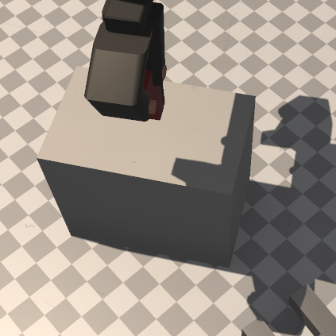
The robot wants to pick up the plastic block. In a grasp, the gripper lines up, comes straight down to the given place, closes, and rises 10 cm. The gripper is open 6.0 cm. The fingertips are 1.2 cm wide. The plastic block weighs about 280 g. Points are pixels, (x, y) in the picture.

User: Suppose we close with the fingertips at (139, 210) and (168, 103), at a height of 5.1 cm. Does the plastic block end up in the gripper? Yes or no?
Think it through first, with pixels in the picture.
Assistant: Way in: clear.
The fingers overlap it by 2.2 cm from their tips.
Width at the pads: 5.1 cm
Once gripped, the pads press on it head-on.
Weight: about 280 g
Center of mass: (156, 171), 0.1 cm horizontally from the middle of where it's gripped
The pads can hold that.
Answer: Yes
